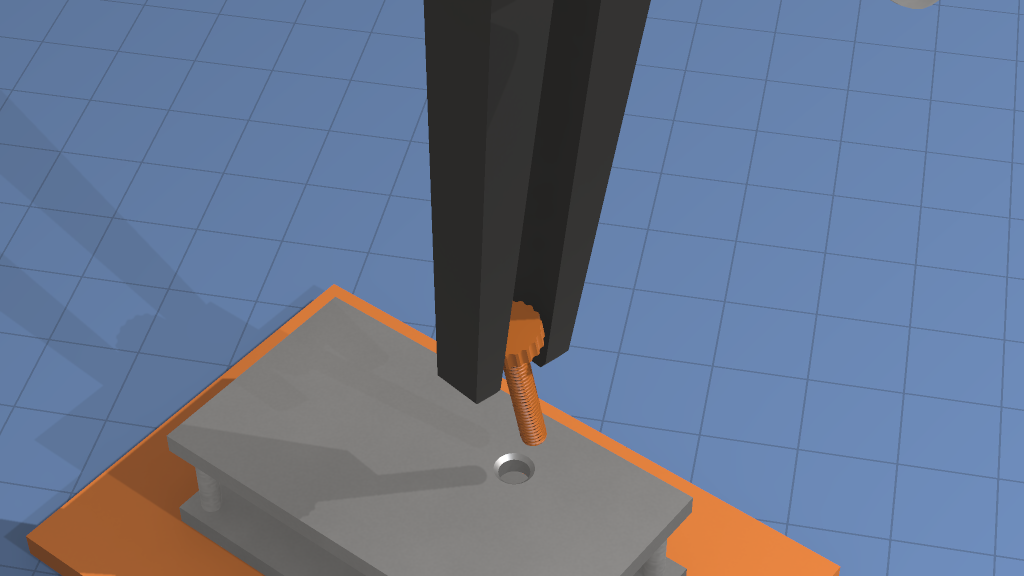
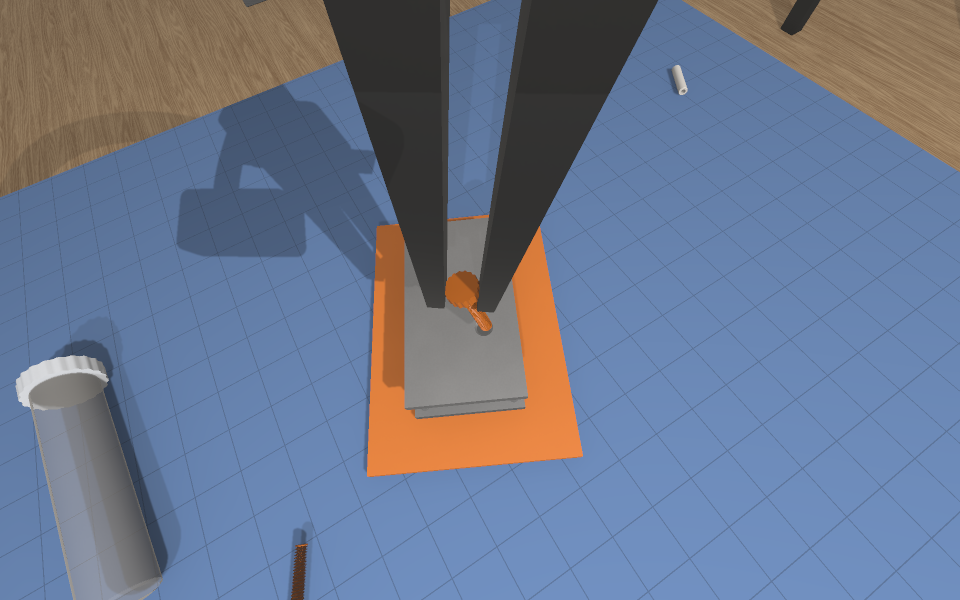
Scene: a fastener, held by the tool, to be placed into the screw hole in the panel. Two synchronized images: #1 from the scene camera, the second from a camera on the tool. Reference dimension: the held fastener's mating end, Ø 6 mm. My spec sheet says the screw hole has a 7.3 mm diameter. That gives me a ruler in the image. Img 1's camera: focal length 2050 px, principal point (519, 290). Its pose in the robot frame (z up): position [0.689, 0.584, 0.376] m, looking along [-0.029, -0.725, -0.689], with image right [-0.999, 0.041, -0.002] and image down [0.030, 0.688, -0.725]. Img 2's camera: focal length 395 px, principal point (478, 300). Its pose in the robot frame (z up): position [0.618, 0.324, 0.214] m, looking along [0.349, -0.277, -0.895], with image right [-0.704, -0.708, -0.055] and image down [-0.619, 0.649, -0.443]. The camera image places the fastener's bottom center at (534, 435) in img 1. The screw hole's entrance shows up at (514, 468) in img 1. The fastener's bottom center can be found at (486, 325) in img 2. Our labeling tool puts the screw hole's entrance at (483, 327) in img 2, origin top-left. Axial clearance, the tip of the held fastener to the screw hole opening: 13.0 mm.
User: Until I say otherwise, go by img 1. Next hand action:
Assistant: Tilt the fastener's upper end 8.0° to the right and 8.8° away from the viewer, pivoting on its bottom. Move the fastener 4 mm to the left and 2 mm away from the viewer. Then push it straight in.
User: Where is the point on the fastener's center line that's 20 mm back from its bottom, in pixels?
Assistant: (521, 384)
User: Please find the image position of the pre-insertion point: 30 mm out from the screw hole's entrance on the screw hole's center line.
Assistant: (513, 376)
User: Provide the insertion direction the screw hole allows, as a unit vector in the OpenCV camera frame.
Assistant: [0.00, 0.73, 0.69]
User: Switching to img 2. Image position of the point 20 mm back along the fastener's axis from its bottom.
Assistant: (475, 308)
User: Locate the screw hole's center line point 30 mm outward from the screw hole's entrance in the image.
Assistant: (480, 301)
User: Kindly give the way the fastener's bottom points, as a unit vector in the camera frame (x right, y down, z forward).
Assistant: [0.26, 0.43, 0.87]
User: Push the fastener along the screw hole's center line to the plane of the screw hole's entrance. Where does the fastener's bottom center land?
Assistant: (487, 335)
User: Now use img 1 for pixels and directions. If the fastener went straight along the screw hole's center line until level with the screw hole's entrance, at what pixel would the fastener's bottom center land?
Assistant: (533, 474)
